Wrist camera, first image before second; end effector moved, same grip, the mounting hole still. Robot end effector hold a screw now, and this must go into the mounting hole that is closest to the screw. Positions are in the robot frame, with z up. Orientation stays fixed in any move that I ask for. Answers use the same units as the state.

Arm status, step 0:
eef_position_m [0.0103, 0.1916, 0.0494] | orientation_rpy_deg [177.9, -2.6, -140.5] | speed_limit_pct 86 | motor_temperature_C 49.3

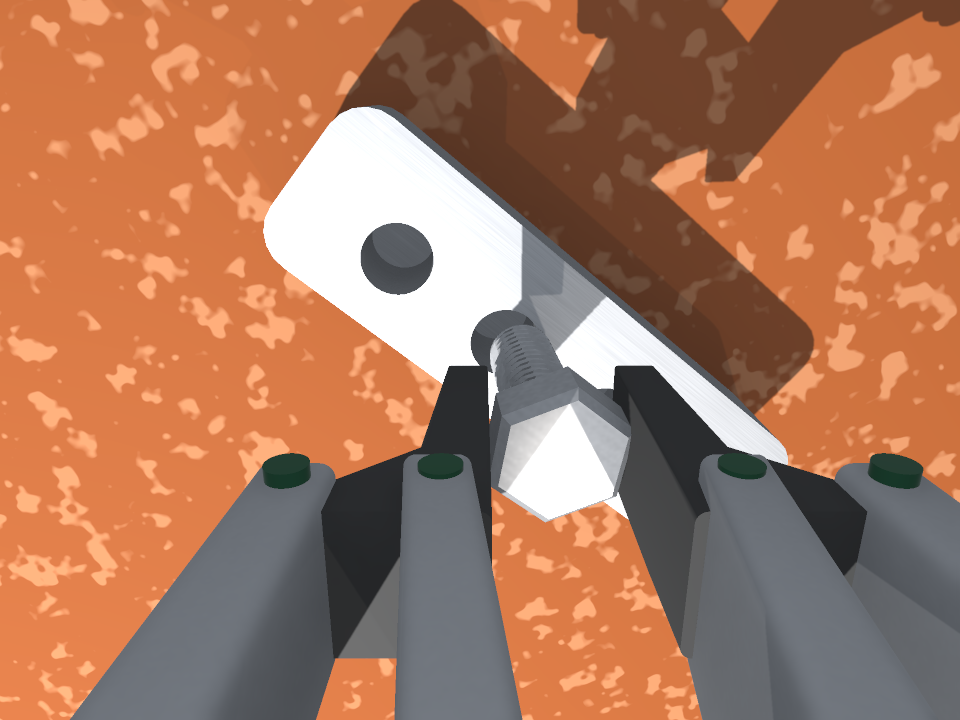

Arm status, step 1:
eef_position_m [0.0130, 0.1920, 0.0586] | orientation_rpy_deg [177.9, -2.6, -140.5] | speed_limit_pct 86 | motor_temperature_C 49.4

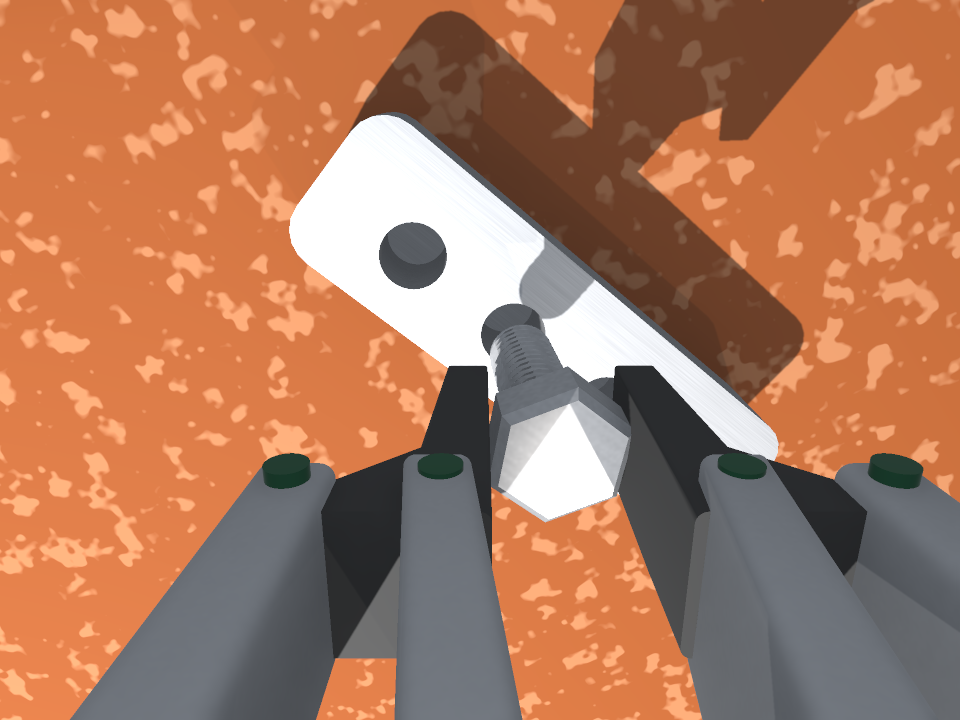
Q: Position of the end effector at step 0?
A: [0.0103, 0.1916, 0.0494]
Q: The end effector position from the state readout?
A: [0.0130, 0.1920, 0.0586]
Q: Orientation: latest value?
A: [177.9, -2.6, -140.5]
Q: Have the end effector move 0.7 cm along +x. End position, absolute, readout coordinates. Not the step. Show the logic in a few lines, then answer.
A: Now at [0.0130, 0.1920, 0.0586]
Move by [0.0070, 0.0000, 0.0000]
x: 0.0130 + 0.0070 = 0.0200
y: 0.1920 + 0.0000 = 0.1920
z: 0.0586 + 0.0000 = 0.0586
So: [0.0200, 0.1920, 0.0586]
